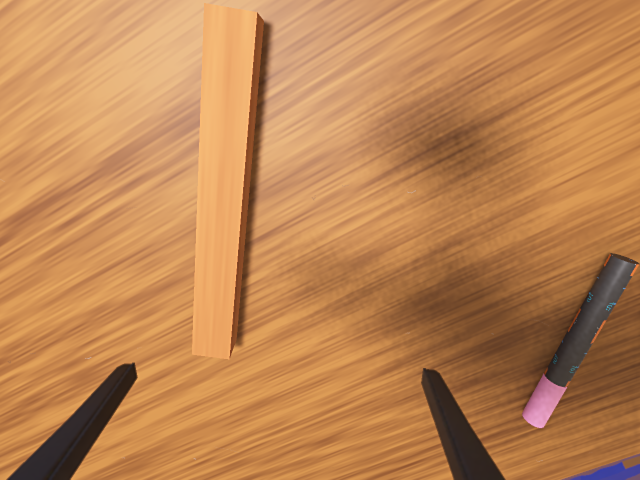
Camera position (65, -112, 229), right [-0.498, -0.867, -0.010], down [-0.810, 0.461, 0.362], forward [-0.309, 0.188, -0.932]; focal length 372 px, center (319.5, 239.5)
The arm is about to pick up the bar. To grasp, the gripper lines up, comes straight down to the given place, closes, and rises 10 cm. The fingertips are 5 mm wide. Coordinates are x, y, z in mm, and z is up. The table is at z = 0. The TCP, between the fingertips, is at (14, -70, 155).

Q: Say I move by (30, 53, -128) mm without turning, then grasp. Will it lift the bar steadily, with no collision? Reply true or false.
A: false
